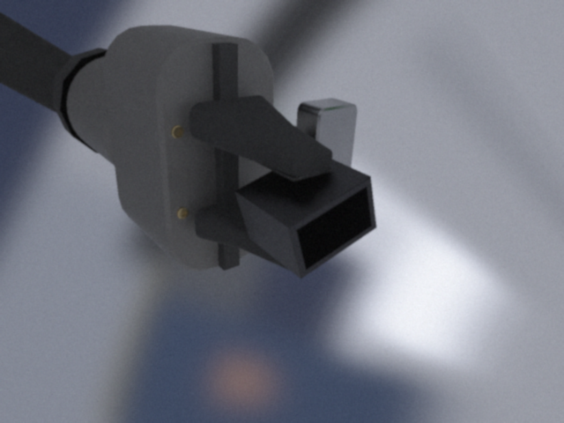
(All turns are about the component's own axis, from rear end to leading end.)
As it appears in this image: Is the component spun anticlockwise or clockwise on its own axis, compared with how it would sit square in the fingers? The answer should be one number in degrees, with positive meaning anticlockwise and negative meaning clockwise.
16.8
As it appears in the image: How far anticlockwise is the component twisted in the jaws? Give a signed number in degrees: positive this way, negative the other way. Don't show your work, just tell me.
16.8
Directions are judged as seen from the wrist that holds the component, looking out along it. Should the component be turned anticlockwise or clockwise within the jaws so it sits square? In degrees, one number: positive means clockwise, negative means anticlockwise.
-16.8
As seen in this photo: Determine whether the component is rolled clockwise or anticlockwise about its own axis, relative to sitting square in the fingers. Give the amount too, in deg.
Anticlockwise, 16.8 degrees
